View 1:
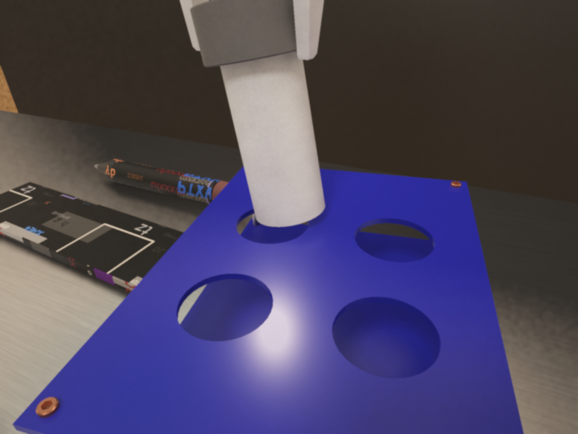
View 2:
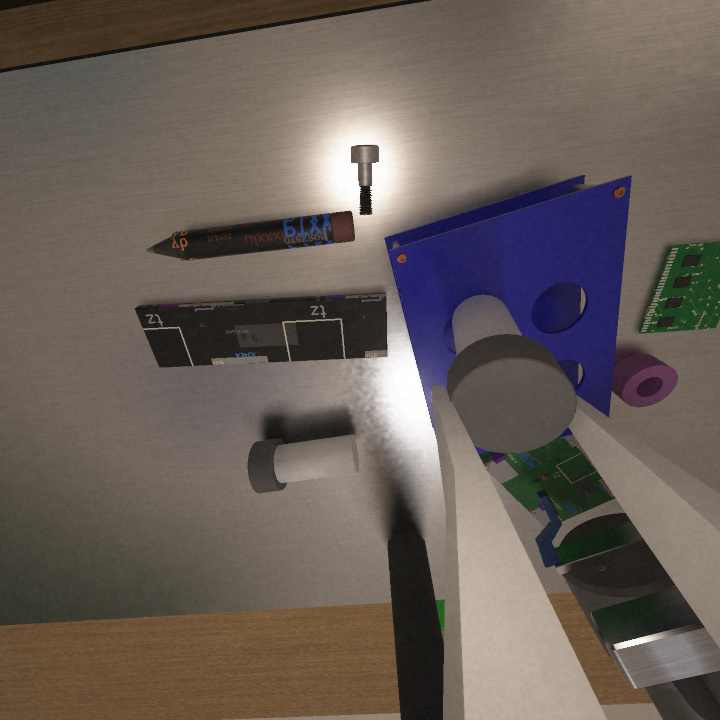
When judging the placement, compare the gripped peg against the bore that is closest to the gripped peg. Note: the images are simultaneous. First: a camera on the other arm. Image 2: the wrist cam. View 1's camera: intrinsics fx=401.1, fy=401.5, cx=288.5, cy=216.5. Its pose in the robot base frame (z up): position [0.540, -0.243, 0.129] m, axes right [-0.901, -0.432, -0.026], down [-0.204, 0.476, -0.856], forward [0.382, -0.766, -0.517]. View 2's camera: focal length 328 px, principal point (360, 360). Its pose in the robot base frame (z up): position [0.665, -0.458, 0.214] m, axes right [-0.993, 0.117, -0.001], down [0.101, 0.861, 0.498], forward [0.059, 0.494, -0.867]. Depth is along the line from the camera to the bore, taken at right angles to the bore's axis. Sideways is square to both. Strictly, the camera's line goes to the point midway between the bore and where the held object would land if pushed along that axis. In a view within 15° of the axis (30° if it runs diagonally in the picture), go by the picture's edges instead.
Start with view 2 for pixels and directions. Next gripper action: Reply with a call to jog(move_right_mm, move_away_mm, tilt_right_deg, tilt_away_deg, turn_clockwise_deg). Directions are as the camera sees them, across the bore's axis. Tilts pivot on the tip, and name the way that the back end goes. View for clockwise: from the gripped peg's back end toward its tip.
jog(-8.4, 4.4, 8, 7, 0)
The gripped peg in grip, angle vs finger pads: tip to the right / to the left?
Right
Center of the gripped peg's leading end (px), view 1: (290, 210)
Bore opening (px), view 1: (272, 223)
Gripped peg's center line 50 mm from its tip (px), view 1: (267, 92)
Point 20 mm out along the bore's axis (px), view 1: (269, 180)
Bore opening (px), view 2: (469, 332)
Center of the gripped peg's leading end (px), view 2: (479, 320)
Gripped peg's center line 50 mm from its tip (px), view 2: (494, 364)
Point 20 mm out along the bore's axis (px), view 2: (480, 348)
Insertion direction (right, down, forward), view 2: [0.00, -0.50, 0.87]
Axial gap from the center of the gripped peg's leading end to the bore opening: 2.9 mm
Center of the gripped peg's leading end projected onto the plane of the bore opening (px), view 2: (478, 318)
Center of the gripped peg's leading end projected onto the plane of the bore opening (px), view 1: (290, 216)
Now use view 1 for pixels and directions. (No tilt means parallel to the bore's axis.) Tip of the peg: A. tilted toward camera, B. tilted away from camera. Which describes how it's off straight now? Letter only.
A
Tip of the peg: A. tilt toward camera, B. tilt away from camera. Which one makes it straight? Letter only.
B
